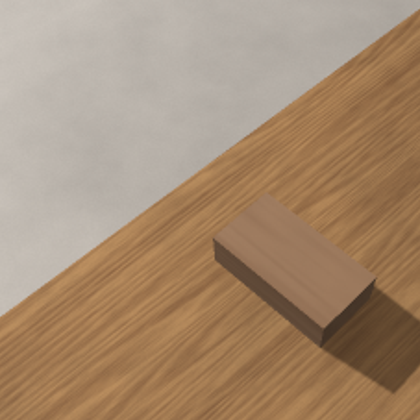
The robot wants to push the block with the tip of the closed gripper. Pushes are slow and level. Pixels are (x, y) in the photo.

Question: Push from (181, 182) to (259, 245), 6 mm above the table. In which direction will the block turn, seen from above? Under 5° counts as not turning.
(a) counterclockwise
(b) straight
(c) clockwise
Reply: b
